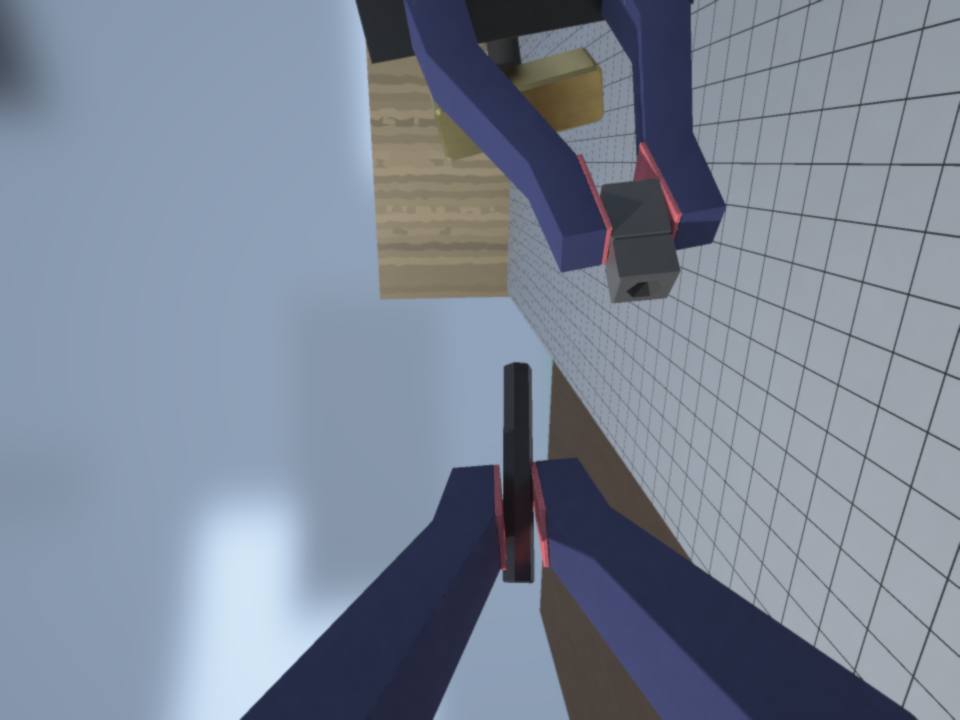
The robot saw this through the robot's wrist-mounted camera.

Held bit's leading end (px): [517, 366]
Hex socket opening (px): [644, 289]
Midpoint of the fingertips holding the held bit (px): [516, 486]
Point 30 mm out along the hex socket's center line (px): [673, 429]
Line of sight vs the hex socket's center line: 64°
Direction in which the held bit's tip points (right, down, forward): [0.02, -0.93, 0.37]
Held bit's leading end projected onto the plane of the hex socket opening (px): [514, 330]
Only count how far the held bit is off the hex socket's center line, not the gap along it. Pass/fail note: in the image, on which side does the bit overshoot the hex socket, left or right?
Left
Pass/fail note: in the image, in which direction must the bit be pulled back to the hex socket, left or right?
Right
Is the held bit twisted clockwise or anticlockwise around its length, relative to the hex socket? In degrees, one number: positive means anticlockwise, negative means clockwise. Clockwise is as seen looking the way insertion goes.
-17
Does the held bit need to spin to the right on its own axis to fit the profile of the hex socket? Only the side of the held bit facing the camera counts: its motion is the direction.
No
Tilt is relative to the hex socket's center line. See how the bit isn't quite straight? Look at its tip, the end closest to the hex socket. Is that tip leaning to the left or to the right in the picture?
Right
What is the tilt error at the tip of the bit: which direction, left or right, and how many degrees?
Right, 5°
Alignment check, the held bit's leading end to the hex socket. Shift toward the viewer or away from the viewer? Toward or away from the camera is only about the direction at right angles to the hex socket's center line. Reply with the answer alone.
Toward
